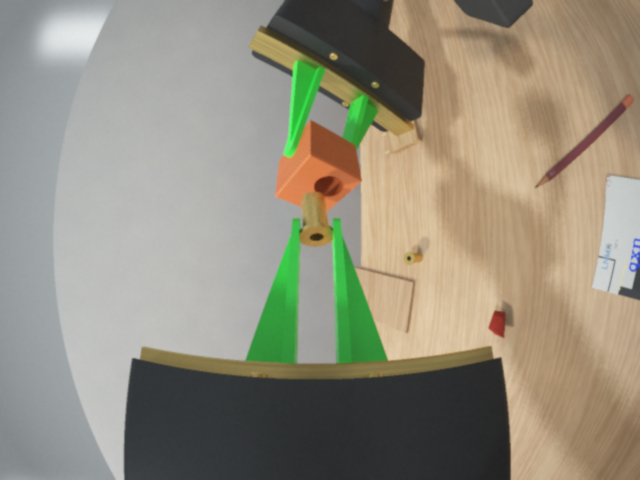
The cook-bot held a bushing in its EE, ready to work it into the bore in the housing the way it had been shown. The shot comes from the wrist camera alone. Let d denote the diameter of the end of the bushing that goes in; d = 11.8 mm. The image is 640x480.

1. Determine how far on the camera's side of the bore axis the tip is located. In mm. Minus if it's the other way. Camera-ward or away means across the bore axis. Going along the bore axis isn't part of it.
1.4
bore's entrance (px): [328, 186]
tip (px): [313, 199]
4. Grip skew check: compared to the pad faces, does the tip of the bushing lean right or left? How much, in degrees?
5° left
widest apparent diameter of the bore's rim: 30 px
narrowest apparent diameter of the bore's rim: 20 px
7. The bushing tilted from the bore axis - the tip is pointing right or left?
left
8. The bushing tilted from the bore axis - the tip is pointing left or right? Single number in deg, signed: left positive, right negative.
4
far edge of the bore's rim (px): [328, 196]
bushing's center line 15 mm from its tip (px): [315, 224]
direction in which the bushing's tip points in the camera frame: [-0.09, -0.83, 0.56]
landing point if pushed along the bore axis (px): [312, 185]
